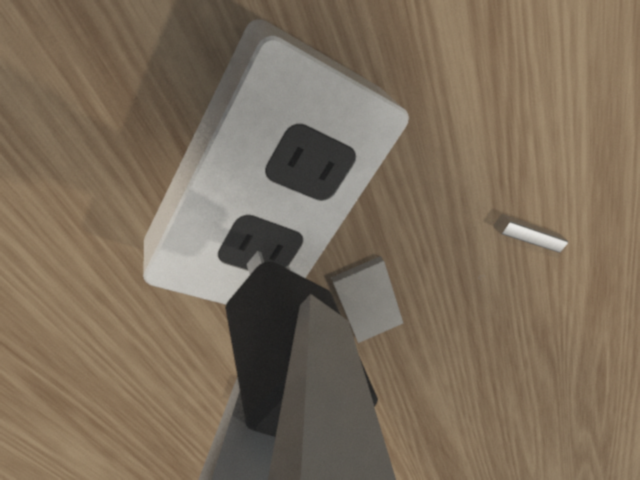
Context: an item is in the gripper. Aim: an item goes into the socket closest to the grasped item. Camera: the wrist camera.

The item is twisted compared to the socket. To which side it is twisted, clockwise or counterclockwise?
Clockwise

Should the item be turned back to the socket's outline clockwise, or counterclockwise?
counterclockwise

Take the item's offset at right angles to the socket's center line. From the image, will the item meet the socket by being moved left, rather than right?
Yes

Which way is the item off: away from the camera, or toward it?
toward

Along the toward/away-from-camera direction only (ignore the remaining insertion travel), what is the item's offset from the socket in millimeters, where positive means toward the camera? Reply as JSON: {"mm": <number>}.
{"mm": 1.0}
